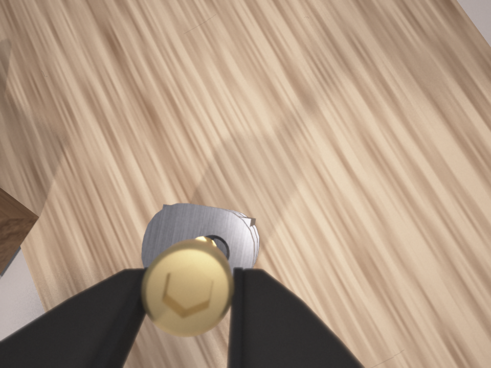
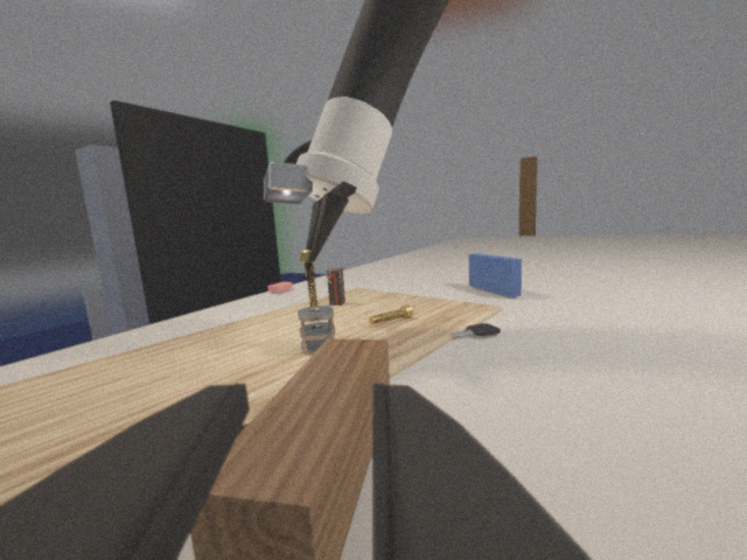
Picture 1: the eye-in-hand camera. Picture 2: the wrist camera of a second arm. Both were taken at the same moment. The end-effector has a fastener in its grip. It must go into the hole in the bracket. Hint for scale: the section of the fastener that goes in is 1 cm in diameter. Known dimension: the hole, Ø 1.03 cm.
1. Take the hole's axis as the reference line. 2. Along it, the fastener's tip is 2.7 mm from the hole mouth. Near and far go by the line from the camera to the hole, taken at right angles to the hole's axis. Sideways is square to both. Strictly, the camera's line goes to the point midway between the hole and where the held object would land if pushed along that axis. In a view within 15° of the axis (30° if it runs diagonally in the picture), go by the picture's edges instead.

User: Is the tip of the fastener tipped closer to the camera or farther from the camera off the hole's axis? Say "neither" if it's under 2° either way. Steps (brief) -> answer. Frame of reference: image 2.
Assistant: If it were straight, the fastener would be seen about 76° from end-on
It's seen about 88° from end-on
Its back end leans 88 - 76 = 12° farther from the camera, so its tip points closer to the camera
Answer: closer

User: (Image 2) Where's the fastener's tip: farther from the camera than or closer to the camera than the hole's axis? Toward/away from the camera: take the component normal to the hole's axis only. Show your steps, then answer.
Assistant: Image 2: tip at [314, 307], hole at [315, 309]
Image 1: tip at [202, 250], hole at [212, 253]
Let g be the gap along the axis, d the offset away from image 2's camera, and s the offset to the right in image 2
s ≈ -0.6 mm
In image 2 it looks 1.9 mm out along the axis: 0.97 g + 0.25 d = 1.9
In image 1 it looks 2.4 mm out along the axis: 0.25 g - 0.74 d + 0.63 s = 2.4
Solving: g = 2.7 mm, d = -2.8 mm
Answer: closer

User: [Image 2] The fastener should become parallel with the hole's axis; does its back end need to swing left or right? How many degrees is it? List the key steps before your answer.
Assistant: Tip at [314, 307]
50 mm back along its center line: [307, 255]
If it were straight, that would be at [309, 255]
The difference has a component of 1.8 px left
At about 1.09 px/mm, that's 1.8 / 1.09 = 1.7 mm
Its back end leans asin(1.7 / 50) = 2° that way, so its tip points right
Answer: 2° right

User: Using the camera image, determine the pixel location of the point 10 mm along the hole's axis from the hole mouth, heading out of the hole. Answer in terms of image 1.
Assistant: [205, 256]

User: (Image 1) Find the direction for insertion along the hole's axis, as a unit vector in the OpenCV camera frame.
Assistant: [0.11, 0.11, 0.99]

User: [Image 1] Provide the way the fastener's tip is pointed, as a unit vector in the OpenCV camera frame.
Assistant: [-0.10, 0.11, 0.99]

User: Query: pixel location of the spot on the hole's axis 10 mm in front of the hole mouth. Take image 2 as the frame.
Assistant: [314, 299]

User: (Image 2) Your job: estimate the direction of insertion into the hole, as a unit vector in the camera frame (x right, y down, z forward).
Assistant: [0.06, 0.98, 0.18]

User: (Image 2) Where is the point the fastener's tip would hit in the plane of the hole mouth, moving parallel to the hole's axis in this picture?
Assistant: [314, 310]

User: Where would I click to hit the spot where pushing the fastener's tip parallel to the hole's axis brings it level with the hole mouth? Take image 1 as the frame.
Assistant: [204, 249]

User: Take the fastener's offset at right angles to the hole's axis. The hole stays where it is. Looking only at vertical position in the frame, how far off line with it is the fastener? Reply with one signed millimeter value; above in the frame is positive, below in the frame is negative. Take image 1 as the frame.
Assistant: +2.3 mm

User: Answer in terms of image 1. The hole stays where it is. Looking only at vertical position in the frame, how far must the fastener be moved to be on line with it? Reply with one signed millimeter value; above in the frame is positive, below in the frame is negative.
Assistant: -2.3 mm

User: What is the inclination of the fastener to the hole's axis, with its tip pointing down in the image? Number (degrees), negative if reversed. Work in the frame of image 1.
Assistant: -6

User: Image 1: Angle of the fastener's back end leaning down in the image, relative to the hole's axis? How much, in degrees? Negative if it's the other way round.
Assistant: 6
